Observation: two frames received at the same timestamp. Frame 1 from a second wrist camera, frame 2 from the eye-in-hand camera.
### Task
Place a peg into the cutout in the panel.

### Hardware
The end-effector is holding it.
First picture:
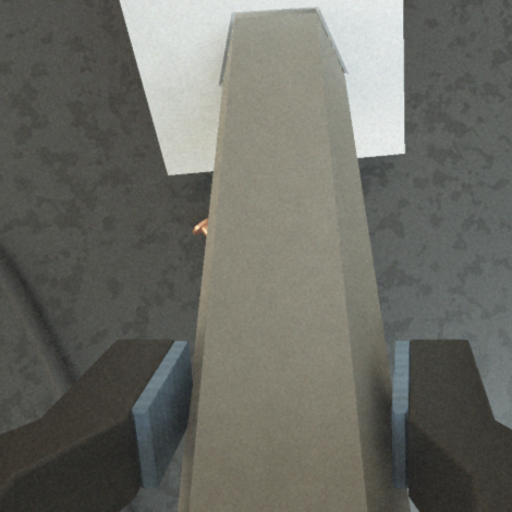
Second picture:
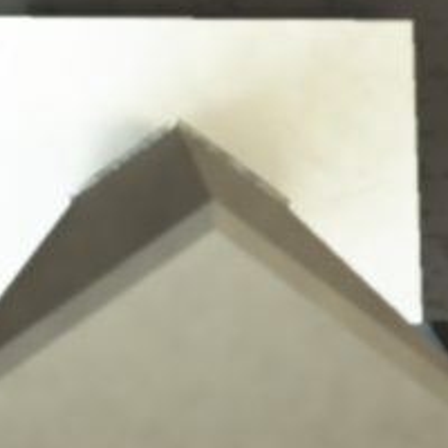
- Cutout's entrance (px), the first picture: [282, 61]
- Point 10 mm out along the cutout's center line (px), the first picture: [282, 80]
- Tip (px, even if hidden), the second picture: [177, 233]
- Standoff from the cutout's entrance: 0.2 mm
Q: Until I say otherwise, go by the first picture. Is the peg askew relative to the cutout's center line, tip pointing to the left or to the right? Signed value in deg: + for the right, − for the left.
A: 0
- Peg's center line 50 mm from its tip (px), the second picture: [183, 280]
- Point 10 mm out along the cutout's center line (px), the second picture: [178, 240]
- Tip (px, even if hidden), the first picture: [282, 62]
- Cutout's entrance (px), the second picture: [177, 233]
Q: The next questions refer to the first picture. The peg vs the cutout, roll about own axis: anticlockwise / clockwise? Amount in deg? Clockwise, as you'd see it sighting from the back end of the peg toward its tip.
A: 0 degrees
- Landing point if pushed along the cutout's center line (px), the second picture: [177, 233]
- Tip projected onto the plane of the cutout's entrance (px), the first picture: [282, 61]
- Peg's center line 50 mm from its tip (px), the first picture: [284, 171]
